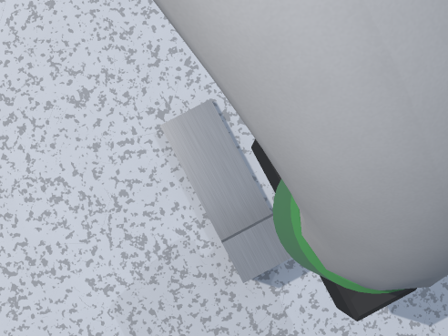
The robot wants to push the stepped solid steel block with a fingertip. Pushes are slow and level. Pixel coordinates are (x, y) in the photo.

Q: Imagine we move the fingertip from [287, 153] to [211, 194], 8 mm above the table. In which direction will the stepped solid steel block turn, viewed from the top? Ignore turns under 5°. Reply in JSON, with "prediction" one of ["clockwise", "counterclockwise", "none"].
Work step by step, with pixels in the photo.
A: In the photo, it goes mostly left.
The center of mass is at [243, 219].
The push's line passes above the center of mass.
Pushing left, above the center of mass, turns it counterclockwise.
Answer: {"prediction": "counterclockwise"}
